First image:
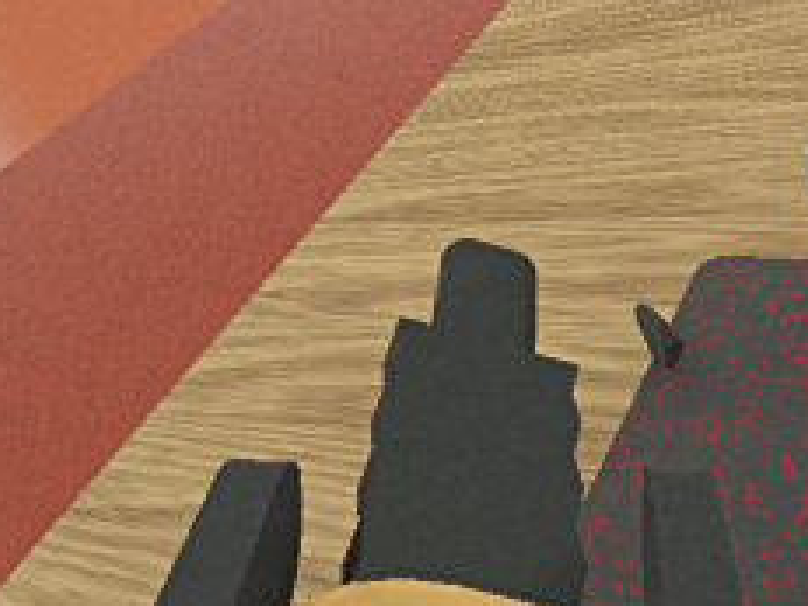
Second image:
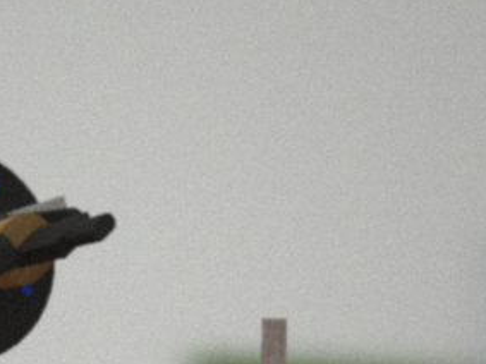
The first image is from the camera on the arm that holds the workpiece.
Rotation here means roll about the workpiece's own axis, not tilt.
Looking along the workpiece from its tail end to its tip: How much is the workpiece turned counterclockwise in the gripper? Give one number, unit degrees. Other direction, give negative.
-19
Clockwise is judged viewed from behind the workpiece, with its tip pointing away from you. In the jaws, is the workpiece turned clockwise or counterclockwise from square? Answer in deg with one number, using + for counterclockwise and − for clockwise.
-19
